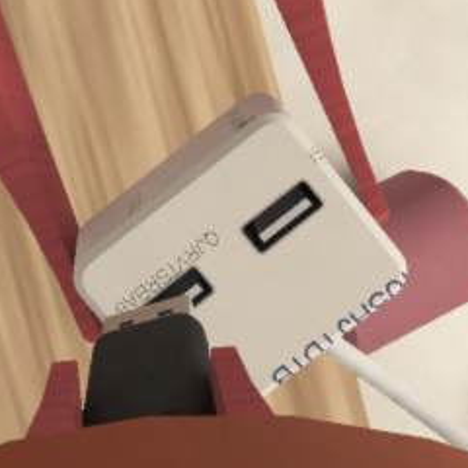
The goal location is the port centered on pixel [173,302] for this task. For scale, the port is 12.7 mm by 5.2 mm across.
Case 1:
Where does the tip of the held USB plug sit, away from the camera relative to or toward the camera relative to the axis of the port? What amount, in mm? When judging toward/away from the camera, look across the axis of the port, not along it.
toward, 8 mm
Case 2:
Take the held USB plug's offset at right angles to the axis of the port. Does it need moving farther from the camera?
Yes.
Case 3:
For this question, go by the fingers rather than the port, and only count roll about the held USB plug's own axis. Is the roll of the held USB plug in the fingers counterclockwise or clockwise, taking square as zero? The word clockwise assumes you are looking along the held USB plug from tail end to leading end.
counterclockwise
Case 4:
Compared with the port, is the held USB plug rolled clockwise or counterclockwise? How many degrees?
clockwise, 22.2°
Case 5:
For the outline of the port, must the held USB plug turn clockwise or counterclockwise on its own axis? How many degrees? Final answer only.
counterclockwise, 22.2°
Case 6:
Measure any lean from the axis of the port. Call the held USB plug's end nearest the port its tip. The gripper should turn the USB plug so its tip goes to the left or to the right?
So the tip goes to the left.
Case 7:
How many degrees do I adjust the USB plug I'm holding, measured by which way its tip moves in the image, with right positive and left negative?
-1.9°
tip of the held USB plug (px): (151, 320)
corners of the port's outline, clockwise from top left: (131, 314), (194, 265), (214, 290), (152, 339)
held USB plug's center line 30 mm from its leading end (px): (149, 405)
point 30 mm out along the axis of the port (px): (183, 373)
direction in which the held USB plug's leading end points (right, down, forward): [0.03, -0.07, 1.00]
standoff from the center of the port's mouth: 30 mm
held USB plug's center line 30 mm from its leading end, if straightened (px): (159, 410)
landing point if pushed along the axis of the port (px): (145, 258)
